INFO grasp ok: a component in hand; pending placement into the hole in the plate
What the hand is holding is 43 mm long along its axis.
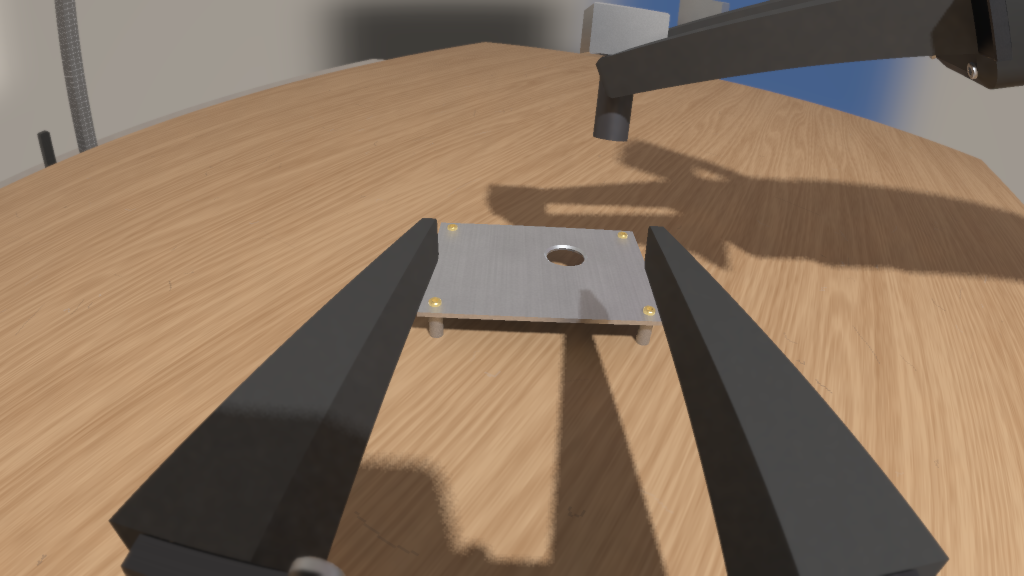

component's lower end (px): [610, 138]
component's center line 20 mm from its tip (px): [617, 79]
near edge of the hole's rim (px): [564, 264]
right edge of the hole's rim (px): [584, 257]
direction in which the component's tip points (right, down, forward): [-0.09, 0.92, 0.39]
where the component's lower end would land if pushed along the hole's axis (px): [592, 275]
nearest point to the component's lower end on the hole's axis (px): [578, 124]

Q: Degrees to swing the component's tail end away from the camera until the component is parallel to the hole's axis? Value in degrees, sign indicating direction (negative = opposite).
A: -10

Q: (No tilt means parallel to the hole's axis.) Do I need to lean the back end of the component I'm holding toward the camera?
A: Yes.

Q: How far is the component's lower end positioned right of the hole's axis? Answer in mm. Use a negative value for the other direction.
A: 11.3

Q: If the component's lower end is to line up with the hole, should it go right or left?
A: left

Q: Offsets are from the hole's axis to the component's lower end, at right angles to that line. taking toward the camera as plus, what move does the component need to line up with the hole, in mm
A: -13.4 mm

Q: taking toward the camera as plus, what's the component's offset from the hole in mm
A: +13.4 mm
